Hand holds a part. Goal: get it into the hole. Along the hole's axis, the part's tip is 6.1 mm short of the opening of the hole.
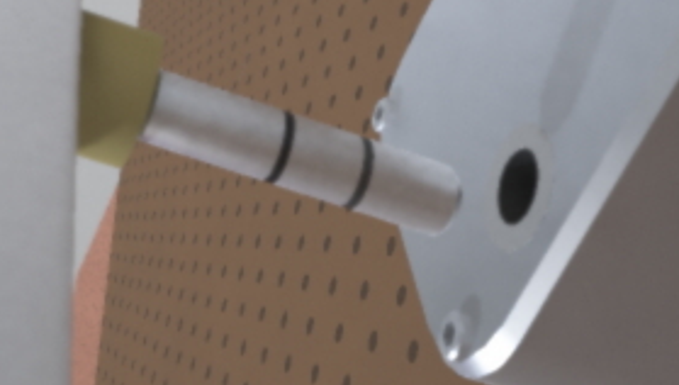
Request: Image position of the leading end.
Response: x=449, y=203

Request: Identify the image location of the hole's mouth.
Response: x=517, y=186

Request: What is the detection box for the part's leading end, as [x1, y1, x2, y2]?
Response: [437, 179, 461, 228]

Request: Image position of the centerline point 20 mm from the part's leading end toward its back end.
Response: x=244, y=135

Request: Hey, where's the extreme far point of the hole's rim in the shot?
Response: x=499, y=180

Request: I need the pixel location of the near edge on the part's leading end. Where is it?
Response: x=460, y=207

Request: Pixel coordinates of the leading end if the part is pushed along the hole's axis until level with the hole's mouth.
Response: x=510, y=223

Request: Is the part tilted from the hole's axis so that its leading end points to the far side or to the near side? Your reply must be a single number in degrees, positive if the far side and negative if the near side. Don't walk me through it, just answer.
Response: 0

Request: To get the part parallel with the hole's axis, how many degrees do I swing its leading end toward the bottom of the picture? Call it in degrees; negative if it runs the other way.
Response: 0

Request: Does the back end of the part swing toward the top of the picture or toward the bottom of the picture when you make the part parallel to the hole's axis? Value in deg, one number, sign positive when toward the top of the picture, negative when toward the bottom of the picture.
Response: 0

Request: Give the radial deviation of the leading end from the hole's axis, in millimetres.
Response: 3 mm

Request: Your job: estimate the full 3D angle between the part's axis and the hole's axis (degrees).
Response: 0 degrees
